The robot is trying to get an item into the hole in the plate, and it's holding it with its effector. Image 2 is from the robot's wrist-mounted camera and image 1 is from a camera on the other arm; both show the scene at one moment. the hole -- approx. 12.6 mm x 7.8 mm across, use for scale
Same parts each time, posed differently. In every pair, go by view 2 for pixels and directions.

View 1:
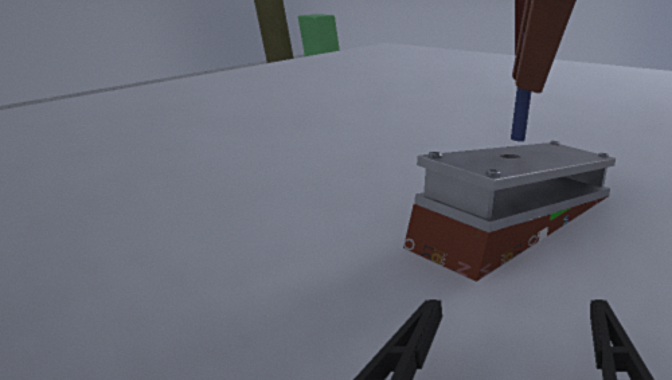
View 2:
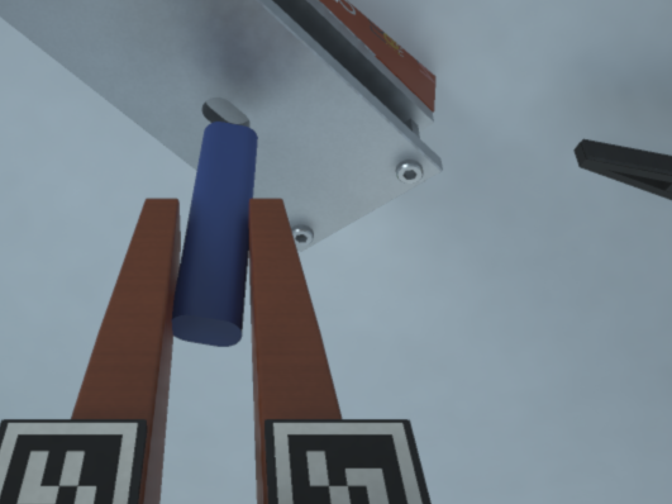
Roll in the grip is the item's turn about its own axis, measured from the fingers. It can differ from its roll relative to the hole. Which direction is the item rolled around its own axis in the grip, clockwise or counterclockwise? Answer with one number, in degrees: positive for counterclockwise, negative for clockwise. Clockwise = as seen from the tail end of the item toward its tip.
-9
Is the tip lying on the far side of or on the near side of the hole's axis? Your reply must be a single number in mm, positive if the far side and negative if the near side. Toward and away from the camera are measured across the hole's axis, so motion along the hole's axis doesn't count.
-2.7
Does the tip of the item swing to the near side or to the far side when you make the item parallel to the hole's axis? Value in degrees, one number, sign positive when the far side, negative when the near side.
-1
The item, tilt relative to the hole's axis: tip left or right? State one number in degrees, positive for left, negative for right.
2
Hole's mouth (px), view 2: [226, 117]
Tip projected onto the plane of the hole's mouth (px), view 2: [235, 109]

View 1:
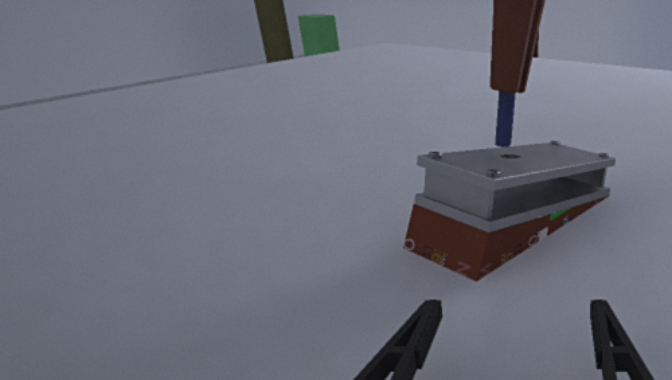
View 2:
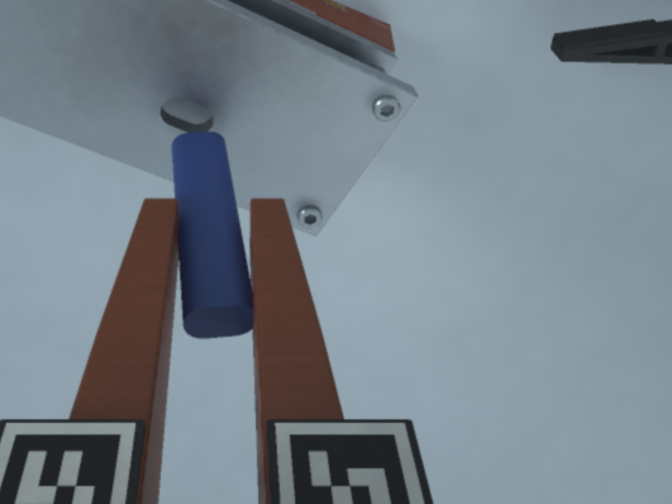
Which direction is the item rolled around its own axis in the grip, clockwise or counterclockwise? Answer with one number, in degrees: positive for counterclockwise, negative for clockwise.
0
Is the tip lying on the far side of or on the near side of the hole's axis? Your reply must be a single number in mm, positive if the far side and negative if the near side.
3.9
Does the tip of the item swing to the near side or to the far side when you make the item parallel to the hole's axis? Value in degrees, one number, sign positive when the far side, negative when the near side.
1
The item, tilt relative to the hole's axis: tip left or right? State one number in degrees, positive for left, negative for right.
4
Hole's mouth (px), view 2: [187, 116]
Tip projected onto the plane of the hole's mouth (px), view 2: [198, 130]

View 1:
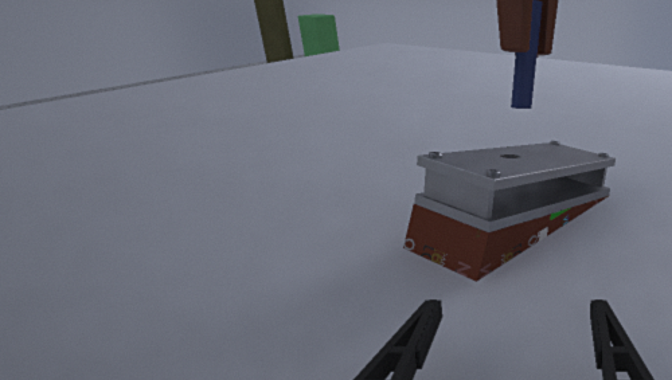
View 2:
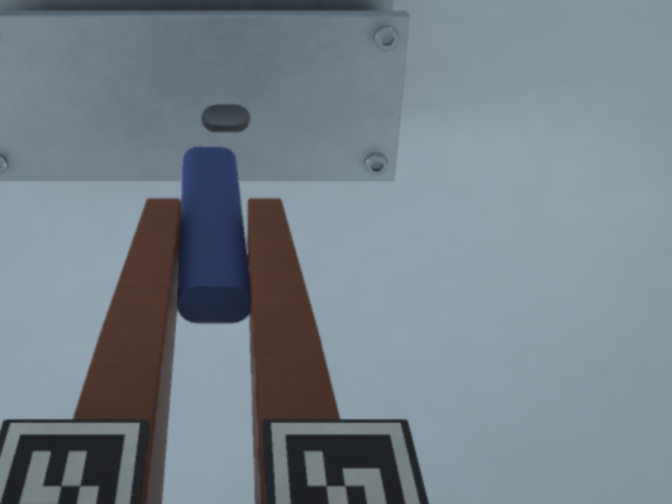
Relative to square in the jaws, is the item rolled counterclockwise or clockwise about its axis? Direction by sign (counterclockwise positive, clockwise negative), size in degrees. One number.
-2
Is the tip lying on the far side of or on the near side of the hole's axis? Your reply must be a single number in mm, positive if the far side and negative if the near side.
-0.3
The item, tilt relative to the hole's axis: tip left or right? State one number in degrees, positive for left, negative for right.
2
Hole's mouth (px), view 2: [225, 118]
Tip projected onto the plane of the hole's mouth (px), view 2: [212, 117]
